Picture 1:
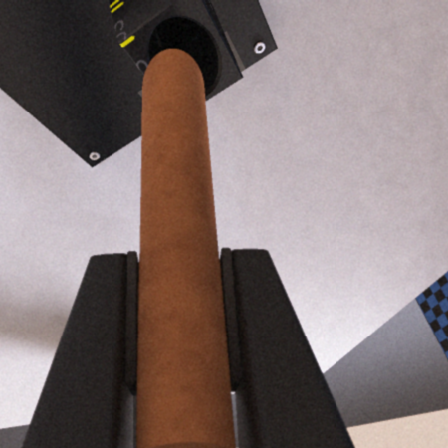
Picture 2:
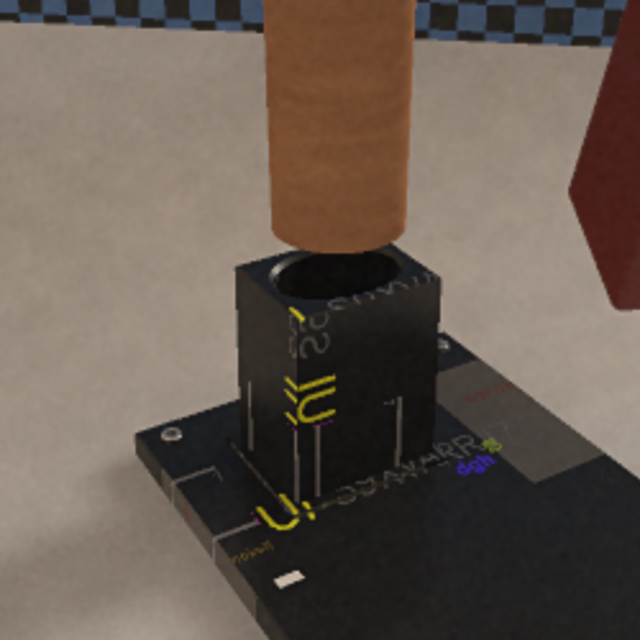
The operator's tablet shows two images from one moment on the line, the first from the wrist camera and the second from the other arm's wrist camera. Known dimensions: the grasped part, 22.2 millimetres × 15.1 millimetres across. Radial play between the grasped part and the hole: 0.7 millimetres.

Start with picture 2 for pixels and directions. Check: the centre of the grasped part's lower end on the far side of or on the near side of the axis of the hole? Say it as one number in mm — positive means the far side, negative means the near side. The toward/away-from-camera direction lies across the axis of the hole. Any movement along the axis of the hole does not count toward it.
-5
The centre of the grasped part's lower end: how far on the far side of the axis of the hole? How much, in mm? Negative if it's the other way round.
-5
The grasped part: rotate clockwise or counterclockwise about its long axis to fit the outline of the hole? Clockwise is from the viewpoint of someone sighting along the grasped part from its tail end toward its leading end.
counterclockwise
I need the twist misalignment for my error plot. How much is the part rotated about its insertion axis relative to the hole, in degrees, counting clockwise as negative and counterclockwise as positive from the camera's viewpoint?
-29.3°
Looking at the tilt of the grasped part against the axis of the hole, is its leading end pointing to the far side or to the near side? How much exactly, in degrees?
far side, 10.0 degrees
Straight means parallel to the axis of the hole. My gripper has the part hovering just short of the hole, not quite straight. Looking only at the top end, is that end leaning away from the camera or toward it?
Toward the camera.
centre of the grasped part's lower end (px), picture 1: (173, 92)
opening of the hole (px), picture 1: (185, 61)
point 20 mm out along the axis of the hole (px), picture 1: (203, 112)
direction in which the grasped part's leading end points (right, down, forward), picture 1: [-0.03, -0.87, 0.49]
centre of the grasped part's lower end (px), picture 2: (338, 225)
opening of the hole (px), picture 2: (336, 270)
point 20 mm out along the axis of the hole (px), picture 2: (337, 164)
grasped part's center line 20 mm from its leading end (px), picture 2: (338, 122)
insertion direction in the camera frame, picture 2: [0.03, 0.92, 0.40]
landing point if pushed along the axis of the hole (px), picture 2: (338, 286)
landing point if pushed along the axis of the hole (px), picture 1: (164, 64)
